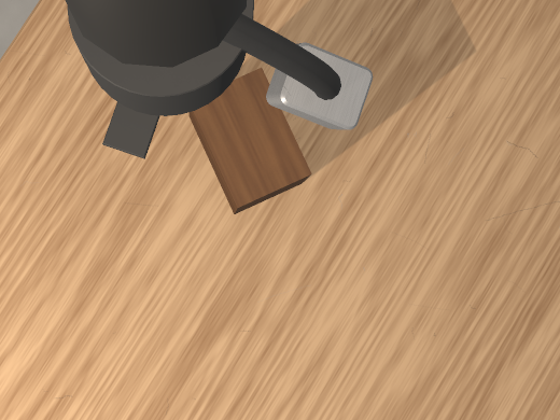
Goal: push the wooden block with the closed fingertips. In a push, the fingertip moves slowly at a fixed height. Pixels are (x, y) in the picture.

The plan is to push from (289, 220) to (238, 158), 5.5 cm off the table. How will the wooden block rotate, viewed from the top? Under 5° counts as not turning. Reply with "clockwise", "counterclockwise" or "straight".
clockwise
